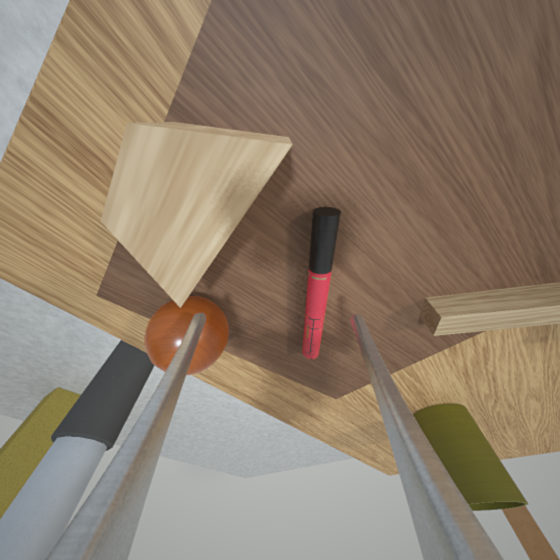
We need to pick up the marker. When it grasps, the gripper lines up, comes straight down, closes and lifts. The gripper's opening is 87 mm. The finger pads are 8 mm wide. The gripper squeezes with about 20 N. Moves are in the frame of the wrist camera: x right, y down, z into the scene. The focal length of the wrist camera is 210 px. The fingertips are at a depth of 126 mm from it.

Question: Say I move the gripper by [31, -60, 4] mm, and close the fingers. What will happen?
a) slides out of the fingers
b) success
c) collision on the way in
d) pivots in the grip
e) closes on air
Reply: b

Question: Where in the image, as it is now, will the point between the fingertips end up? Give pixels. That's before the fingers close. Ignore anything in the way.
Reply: [329, 219]

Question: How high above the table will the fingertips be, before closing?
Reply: 4 mm

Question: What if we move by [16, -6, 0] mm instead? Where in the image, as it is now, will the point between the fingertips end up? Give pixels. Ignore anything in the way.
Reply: [305, 307]

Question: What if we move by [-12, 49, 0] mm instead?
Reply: [257, 398]
